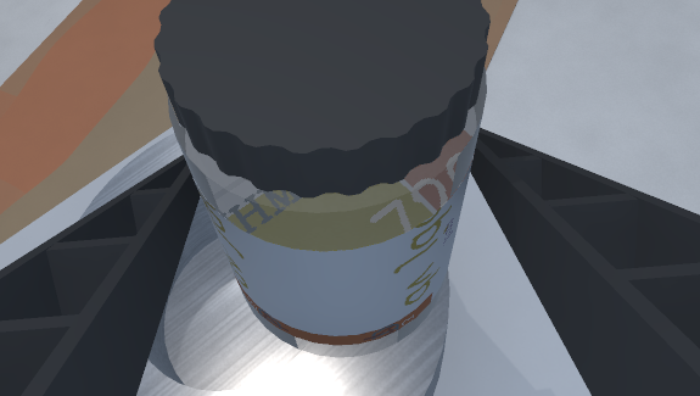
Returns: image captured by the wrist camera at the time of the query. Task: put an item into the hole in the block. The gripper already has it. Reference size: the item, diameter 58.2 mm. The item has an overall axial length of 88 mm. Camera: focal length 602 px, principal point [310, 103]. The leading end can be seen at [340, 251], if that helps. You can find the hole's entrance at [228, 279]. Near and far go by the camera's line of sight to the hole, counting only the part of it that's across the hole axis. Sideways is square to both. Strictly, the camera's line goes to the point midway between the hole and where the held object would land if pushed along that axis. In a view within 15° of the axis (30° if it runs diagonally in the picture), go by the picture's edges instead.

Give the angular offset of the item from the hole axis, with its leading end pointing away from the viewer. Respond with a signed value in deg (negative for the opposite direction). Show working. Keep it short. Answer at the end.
Leading end at [340, 251]
50 mm back along its center line: [331, 148]
If it were straight, that would be at [316, 160]
The difference has a component of 4.5 px away from the viewer
At about 4.03 px/mm, that's 4.5 / 4.03 = 1.1 mm
Its rear end leans asin(1.1 / 50) = 1° that way, so its leading end points toward the viewer
Final answer: -1
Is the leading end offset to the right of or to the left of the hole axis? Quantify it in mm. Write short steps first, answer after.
Leading end at [340, 251], hole at [228, 279]
Gap along the axis ≈ 5.7 mm
Pushed straight in, it lands at [342, 259]
Its miss has a component of 111.1 px to the right
Scale that way ≈ 3.52 px/mm
Offset = 111.1 / 3.52 = 31.6 mm
Final answer: 31.6 mm right
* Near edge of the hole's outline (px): [270, 376]
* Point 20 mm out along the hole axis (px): [209, 252]
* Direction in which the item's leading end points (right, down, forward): [0.08, 0.63, 0.77]
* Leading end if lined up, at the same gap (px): [223, 271]
